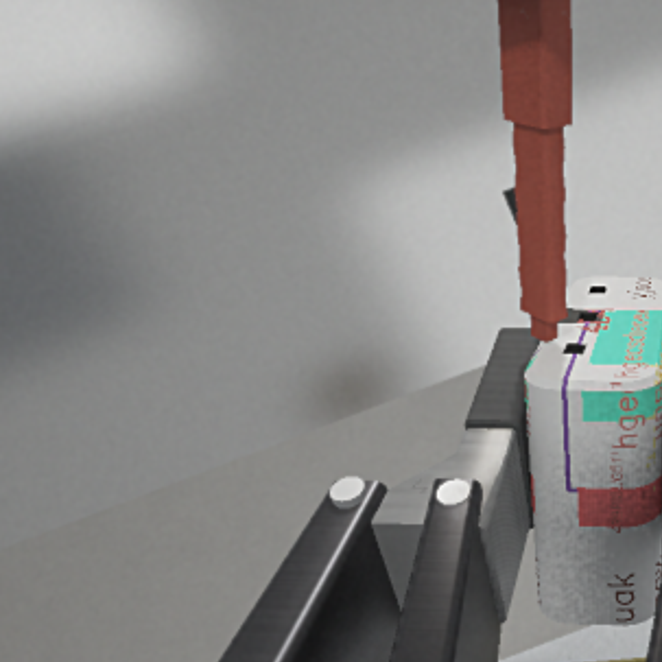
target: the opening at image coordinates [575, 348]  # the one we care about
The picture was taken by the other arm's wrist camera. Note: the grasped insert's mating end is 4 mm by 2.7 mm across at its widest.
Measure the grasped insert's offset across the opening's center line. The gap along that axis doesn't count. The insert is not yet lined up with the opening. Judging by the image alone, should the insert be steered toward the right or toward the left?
Toward the right
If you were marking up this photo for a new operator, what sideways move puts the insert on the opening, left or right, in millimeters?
Right, 5 mm
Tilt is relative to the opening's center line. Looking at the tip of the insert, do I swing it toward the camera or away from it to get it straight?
Toward
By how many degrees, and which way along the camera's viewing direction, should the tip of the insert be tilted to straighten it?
4° toward the camera
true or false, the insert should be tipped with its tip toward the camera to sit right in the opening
true
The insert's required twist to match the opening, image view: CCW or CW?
CW
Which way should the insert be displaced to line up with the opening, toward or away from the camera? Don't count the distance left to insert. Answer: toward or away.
toward
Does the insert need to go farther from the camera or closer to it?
Closer to the camera, by 4 mm.
